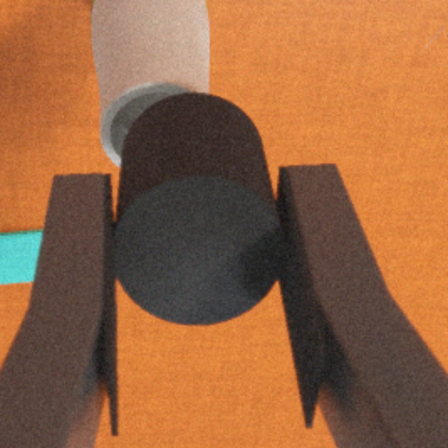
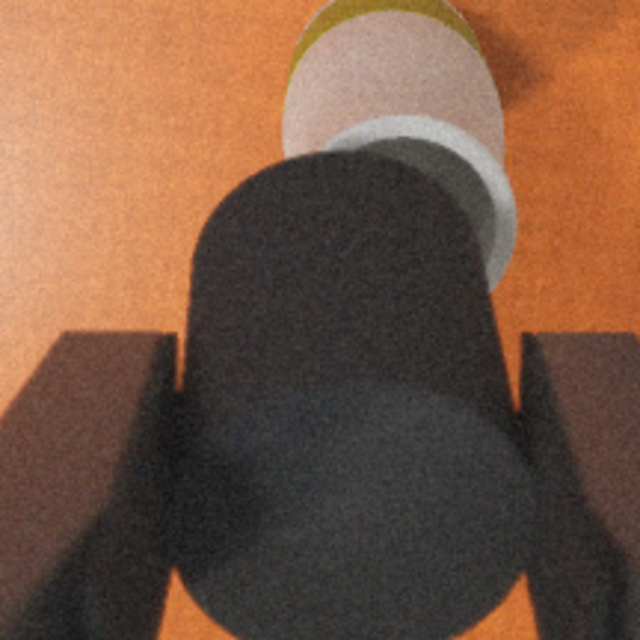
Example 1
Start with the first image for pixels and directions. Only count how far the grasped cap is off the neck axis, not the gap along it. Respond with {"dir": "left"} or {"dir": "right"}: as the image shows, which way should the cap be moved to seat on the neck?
{"dir": "left"}

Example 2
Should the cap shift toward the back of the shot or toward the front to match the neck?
Toward the back

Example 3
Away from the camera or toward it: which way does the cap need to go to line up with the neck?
away

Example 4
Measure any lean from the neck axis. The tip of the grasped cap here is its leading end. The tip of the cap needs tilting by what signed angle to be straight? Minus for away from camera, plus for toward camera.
+12°

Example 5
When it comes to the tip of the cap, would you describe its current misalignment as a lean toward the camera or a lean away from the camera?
Away

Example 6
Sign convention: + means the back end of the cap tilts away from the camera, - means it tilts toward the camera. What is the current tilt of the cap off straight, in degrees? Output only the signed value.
-12

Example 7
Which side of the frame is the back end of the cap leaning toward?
Left
